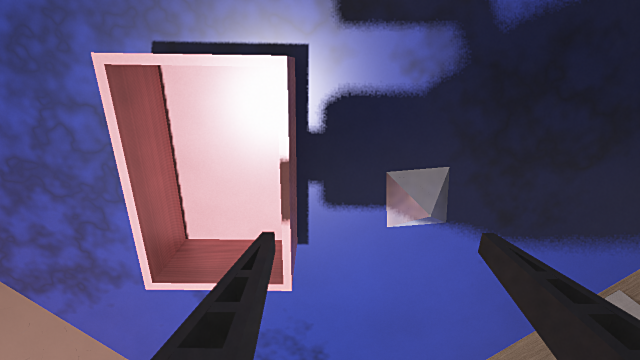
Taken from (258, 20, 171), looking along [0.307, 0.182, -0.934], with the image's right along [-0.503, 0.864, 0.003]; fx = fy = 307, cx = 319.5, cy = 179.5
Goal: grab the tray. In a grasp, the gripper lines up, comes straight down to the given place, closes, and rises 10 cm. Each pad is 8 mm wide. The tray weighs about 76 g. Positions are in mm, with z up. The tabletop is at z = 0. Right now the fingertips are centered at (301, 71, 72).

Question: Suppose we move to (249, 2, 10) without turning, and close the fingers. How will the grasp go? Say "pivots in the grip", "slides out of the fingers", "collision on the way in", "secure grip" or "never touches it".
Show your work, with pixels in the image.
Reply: Open fingertips: (213, 24) and (376, 26)
Their height above the table: 10 mm
Way in: clear.
Between the pads: nothing. They close 10 mm to the side of it.
Answer: never touches it

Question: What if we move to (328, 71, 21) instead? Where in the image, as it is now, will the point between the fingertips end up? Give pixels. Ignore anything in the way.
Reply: (334, 227)

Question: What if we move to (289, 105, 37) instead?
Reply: (437, 214)

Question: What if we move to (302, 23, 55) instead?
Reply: (269, 167)

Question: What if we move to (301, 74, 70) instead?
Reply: (383, 242)
